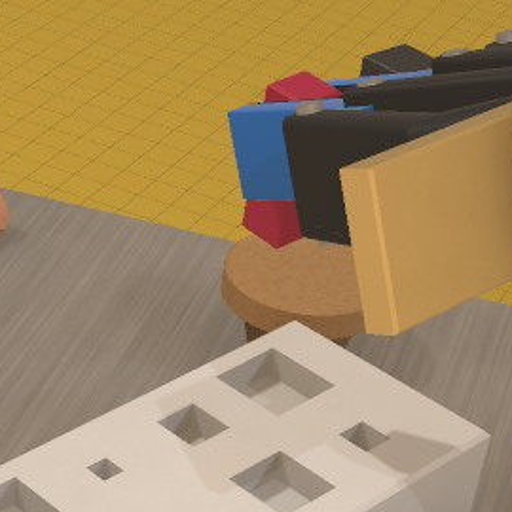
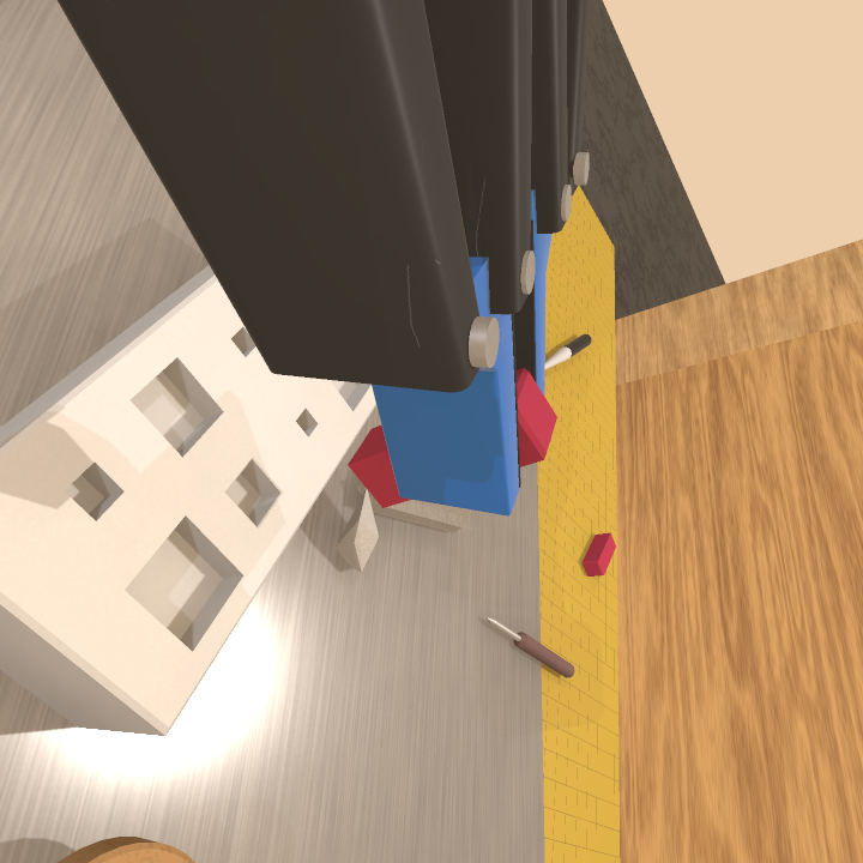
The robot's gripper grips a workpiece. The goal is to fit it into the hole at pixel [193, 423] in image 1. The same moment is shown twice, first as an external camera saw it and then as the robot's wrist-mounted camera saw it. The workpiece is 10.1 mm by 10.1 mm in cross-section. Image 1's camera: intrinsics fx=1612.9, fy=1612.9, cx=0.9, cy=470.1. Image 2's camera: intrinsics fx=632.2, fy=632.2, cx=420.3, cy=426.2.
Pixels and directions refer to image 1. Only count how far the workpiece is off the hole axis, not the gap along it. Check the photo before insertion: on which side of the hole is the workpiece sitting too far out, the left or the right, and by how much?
The right, 11.8 mm

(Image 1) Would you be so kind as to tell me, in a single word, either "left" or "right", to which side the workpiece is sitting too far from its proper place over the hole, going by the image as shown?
right

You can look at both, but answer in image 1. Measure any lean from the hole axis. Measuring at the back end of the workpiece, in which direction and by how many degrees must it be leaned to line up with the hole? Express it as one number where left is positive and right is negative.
+2.2°

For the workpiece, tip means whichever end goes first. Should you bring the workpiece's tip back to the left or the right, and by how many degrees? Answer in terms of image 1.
The right, 2.2°

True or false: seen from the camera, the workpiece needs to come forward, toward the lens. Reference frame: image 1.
True

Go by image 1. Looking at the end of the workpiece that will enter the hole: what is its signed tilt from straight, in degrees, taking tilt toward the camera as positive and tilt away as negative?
-3.9°

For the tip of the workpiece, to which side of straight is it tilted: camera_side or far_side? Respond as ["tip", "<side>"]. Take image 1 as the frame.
["tip", "far_side"]

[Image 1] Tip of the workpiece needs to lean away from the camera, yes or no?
No
